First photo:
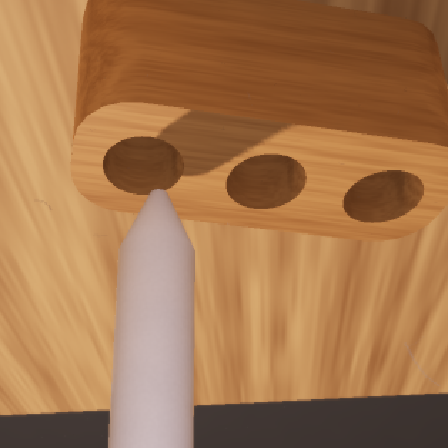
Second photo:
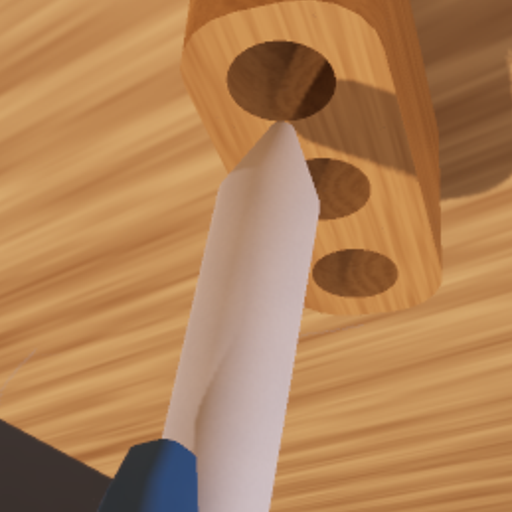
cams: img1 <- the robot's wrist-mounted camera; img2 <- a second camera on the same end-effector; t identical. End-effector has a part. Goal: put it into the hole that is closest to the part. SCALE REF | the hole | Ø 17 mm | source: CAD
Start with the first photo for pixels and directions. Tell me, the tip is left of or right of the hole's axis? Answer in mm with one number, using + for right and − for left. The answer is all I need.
3

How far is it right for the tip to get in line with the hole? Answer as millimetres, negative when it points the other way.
-3

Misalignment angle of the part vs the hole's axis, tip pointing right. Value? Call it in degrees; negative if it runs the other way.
1

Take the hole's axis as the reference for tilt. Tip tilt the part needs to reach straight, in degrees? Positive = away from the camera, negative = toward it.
+6°

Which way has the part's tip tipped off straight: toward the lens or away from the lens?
Toward the lens, by 6°.
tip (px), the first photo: (158, 194)
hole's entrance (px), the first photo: (143, 167)
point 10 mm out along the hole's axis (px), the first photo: (142, 205)
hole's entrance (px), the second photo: (281, 83)
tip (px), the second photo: (282, 130)
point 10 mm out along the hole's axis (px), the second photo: (277, 131)
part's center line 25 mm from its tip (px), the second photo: (256, 263)
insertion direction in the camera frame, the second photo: [0.09, -0.87, 0.49]
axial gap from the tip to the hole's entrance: 7 mm
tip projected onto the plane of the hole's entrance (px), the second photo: (284, 98)
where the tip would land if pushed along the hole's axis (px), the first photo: (159, 170)

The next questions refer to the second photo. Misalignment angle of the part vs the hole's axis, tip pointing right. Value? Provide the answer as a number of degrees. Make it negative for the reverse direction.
5

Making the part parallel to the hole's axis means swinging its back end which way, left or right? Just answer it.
right
